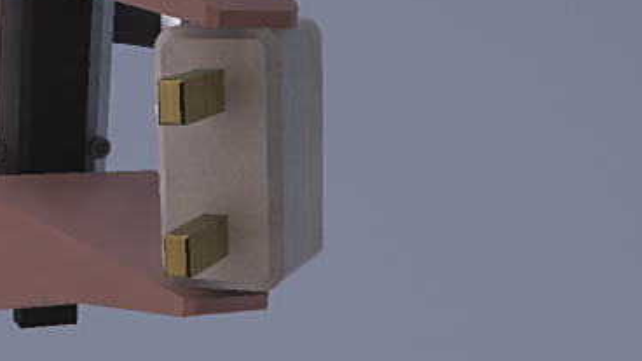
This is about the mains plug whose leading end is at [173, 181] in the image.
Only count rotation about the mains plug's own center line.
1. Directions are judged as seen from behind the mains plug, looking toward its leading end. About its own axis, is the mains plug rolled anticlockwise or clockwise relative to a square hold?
clockwise
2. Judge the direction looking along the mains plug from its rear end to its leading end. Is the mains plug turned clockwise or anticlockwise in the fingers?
clockwise
